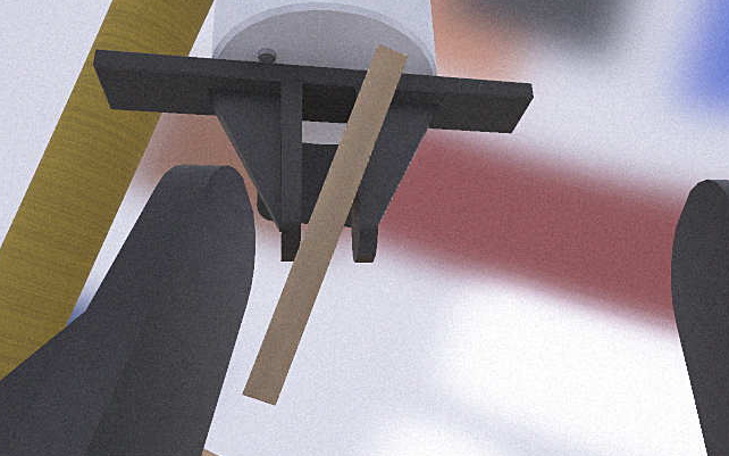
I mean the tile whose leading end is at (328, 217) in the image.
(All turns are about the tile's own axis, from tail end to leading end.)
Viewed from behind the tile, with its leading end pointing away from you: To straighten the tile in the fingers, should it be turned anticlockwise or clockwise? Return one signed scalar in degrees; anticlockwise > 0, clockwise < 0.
-20
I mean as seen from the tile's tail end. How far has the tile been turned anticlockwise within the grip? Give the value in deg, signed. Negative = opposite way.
+20
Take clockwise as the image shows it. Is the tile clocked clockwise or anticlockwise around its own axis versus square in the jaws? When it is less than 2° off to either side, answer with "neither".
Clockwise
